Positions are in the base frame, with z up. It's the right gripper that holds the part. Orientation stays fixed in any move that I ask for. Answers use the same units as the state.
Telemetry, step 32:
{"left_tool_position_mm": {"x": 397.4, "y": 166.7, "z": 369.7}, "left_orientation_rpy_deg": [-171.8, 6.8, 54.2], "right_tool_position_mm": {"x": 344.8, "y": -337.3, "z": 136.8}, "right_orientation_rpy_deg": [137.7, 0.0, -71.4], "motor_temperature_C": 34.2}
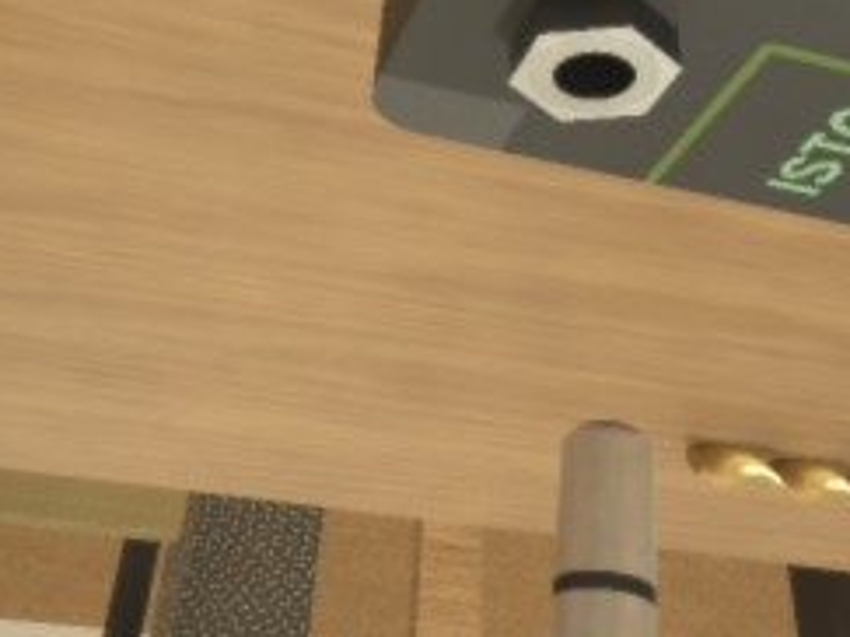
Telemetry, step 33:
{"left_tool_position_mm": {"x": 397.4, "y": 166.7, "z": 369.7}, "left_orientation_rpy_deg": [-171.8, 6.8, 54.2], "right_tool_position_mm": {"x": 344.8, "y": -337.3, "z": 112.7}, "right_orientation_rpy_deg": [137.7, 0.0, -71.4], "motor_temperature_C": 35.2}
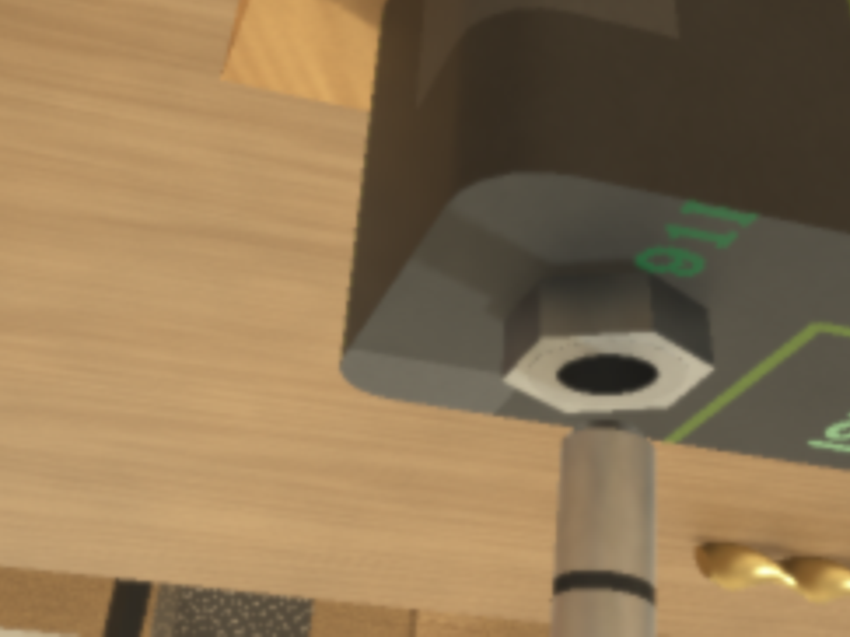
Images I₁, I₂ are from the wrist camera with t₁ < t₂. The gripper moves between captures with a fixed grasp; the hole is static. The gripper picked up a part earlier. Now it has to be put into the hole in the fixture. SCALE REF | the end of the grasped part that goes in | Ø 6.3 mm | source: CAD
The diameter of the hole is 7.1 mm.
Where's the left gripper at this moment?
{"x": 397.4, "y": 166.7, "z": 369.7}
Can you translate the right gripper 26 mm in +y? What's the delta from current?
{"x": 0.0, "y": 26.0, "z": 0.0}
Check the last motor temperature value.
35.2 C
